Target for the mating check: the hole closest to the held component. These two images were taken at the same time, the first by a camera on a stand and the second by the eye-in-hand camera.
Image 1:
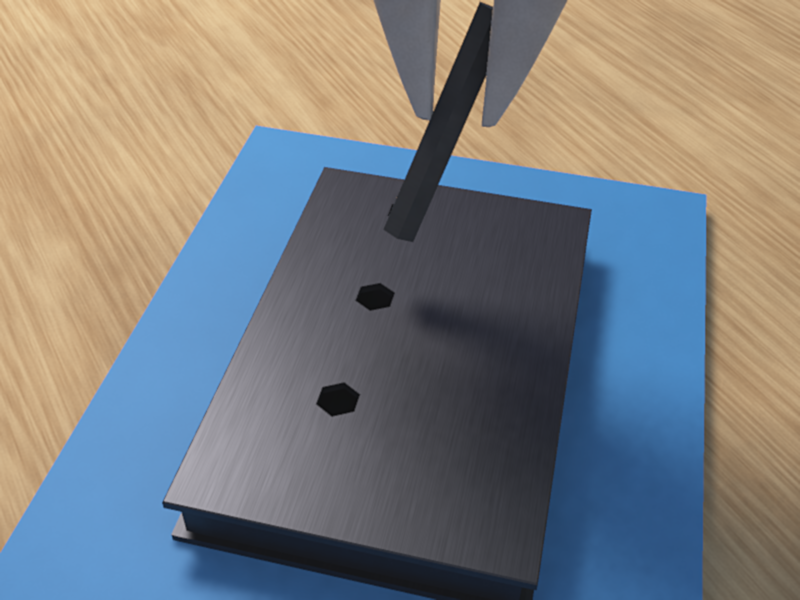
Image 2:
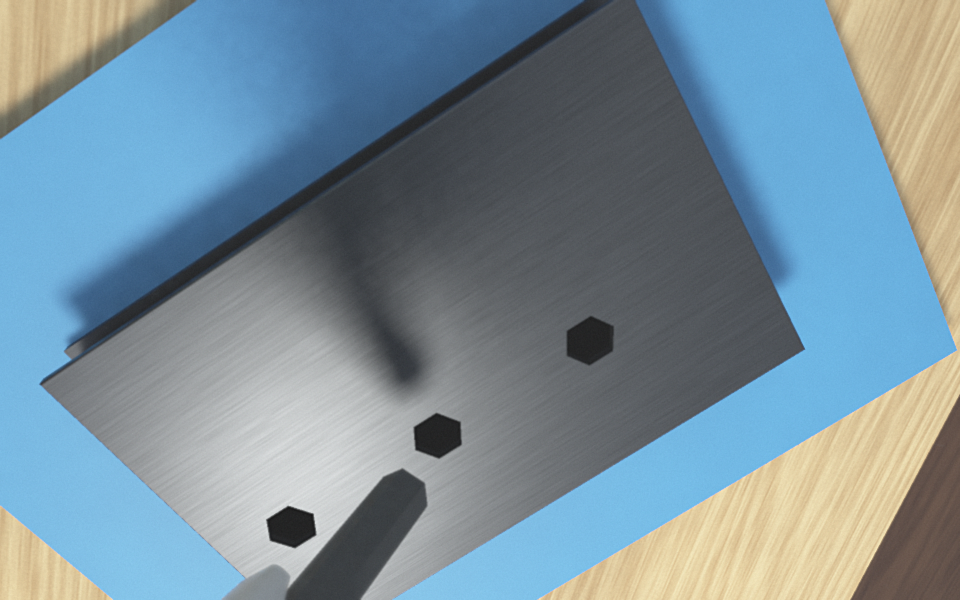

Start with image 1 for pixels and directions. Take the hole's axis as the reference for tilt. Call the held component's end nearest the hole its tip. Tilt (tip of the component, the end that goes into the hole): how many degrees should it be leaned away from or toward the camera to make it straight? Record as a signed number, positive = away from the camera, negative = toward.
21°
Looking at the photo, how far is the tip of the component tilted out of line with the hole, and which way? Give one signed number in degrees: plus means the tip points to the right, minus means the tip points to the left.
-21°
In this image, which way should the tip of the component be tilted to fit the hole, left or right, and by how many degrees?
Right, 21 degrees
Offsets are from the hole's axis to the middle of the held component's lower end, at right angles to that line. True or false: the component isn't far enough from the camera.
False
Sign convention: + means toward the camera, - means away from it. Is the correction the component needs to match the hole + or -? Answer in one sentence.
The correction is +.
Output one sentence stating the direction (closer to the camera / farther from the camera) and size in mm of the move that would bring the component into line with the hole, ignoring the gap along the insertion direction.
Move it 5.5 mm closer to the camera.
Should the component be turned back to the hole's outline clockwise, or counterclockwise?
clockwise
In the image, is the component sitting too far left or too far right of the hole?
Right
